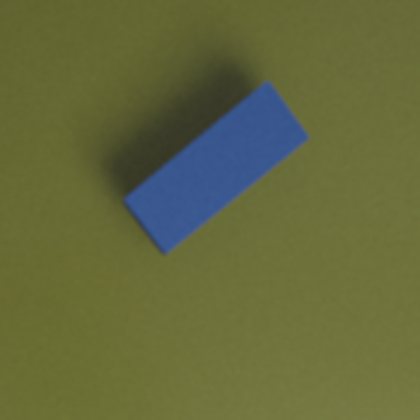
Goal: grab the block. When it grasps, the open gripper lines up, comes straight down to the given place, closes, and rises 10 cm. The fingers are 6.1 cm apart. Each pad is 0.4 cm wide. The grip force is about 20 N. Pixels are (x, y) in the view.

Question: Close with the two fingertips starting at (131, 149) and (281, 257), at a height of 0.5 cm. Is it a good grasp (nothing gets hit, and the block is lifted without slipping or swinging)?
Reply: Yes
